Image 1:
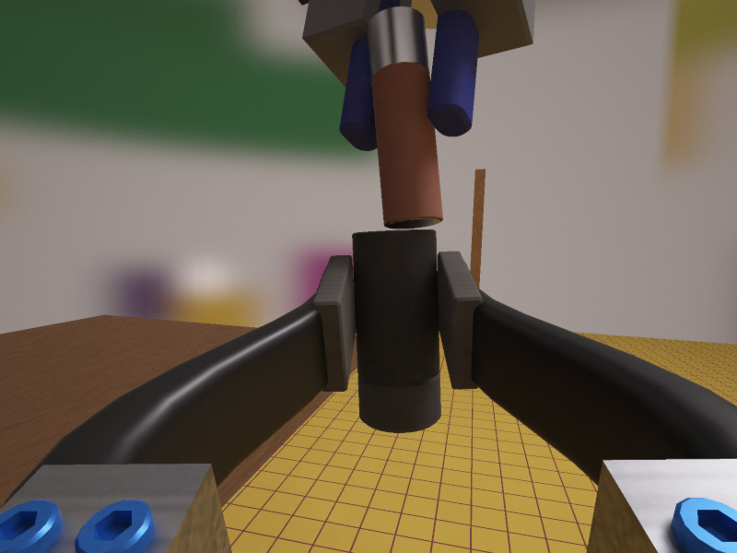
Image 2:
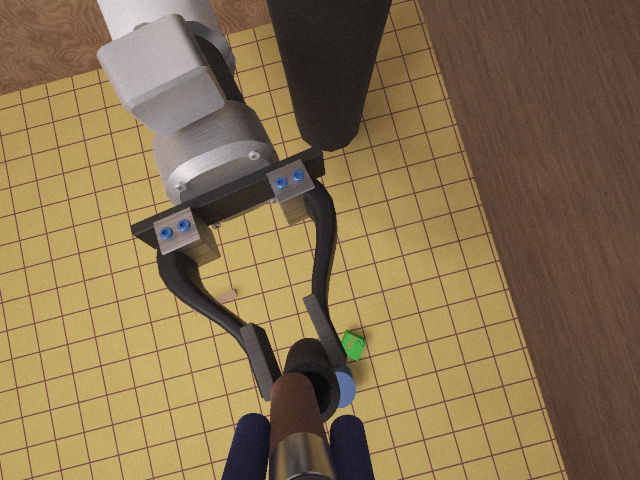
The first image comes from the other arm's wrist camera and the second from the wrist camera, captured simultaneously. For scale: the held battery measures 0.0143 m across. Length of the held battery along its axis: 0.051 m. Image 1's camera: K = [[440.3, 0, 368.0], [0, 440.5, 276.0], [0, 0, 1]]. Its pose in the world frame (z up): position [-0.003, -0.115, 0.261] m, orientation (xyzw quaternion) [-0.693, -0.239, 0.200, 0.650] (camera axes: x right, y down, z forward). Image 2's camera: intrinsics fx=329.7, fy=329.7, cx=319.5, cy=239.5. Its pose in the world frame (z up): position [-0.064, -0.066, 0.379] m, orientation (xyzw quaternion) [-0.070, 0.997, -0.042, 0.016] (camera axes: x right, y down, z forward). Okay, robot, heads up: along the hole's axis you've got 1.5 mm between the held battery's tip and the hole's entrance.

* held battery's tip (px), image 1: [413, 224]
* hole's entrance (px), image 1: [393, 231]
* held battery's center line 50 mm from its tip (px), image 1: [395, 24]
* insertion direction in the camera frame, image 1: [0.04, 1.00, 0.07]
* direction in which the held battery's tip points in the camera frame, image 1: [0.08, 1.00, -0.05]
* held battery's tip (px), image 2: [292, 393]
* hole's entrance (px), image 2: [309, 394]
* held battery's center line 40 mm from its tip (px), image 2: [302, 475]
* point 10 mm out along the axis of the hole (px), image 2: [309, 406]
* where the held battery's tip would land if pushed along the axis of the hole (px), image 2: [292, 391]
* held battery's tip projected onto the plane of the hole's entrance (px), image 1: [413, 230]
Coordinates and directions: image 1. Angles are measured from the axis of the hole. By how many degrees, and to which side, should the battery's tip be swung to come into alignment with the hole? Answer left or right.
3 degrees, left
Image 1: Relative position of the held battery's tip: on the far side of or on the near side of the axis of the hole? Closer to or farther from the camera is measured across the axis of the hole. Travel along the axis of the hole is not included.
near side
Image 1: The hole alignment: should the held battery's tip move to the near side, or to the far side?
far side
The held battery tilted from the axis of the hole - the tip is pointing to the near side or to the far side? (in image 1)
near side
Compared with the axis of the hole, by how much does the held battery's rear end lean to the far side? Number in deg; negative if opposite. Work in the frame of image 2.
5
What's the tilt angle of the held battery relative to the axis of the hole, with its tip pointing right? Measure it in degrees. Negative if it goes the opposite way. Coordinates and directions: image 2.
-6
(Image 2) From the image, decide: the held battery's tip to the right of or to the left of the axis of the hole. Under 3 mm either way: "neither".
left
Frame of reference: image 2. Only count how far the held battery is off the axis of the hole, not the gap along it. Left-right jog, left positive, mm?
-6 mm
